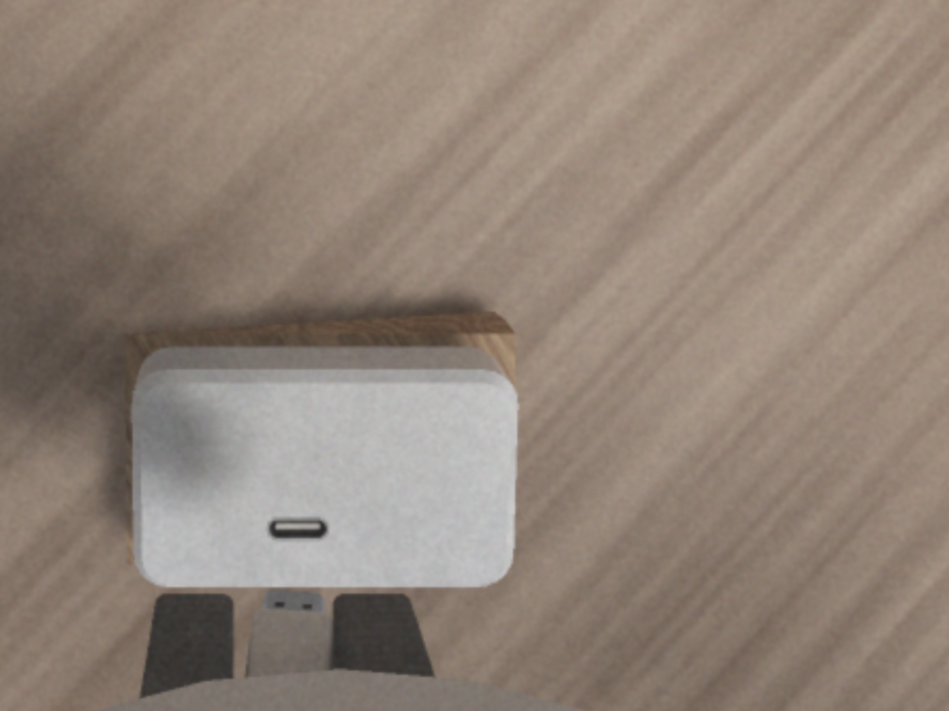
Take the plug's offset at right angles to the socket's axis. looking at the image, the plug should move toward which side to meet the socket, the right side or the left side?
the right side
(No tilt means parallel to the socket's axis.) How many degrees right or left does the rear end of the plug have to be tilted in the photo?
5.1° right.
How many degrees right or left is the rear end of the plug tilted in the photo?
5.1° left.
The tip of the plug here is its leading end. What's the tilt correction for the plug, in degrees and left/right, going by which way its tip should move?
5.1° left
